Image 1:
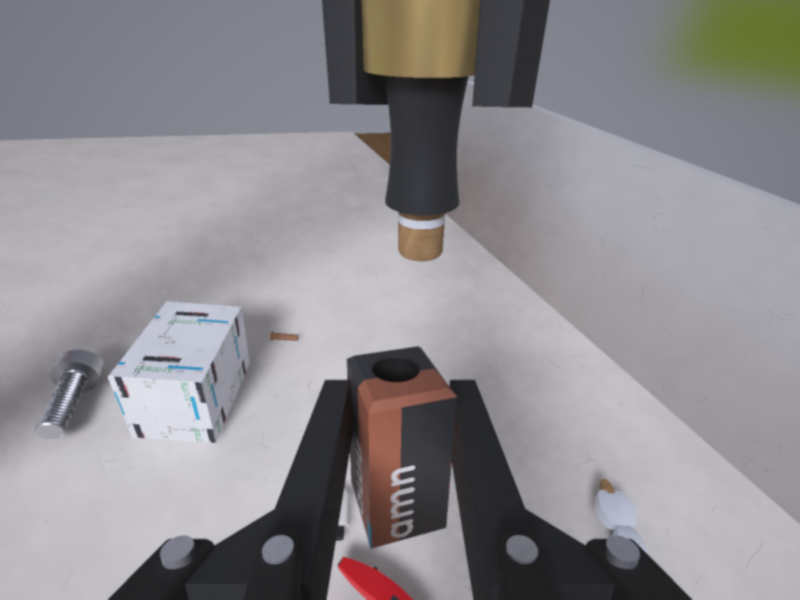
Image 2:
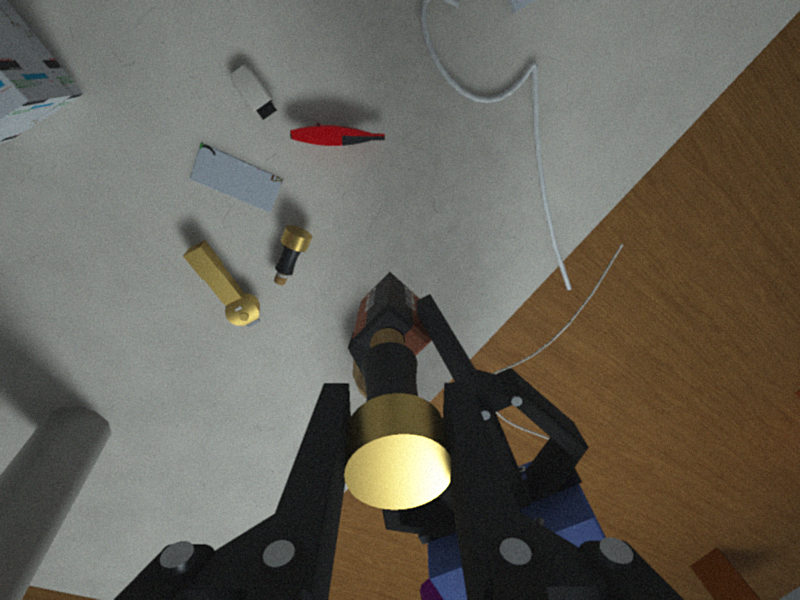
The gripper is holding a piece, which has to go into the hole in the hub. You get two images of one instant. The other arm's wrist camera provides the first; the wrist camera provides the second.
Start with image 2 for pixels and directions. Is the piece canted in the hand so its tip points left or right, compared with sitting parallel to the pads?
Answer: Left
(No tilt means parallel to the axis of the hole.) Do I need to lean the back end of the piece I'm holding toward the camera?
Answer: Yes.
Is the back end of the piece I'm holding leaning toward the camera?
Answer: No.
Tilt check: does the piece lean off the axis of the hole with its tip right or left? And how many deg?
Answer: 4.2° left
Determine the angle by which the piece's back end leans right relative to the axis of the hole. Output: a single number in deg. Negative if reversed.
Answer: 4.2
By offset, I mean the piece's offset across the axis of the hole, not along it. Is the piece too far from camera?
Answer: No
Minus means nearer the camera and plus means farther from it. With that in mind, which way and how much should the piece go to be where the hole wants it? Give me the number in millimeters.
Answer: +12.8 mm
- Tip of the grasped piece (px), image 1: x=420, y=251
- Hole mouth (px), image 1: x=395, y=368
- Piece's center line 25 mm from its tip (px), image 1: x=423, y=150
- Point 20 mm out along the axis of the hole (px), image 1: x=397, y=296
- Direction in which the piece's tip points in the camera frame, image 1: [0.00, 0.84, 0.54]
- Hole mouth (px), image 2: x=389, y=340
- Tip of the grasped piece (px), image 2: x=387, y=341
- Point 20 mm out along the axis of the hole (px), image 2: x=389, y=364
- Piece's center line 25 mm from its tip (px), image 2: x=391, y=390
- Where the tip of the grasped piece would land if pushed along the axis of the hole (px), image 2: x=388, y=311
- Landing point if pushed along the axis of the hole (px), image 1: x=416, y=346
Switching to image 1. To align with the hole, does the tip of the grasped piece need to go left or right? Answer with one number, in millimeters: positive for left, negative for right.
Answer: 5.4
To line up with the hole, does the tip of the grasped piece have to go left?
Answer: Yes
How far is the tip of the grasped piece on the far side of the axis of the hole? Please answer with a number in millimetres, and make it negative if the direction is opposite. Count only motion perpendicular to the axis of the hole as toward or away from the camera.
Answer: 11.6
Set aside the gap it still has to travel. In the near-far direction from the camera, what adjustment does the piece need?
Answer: Move it nearer the camera.
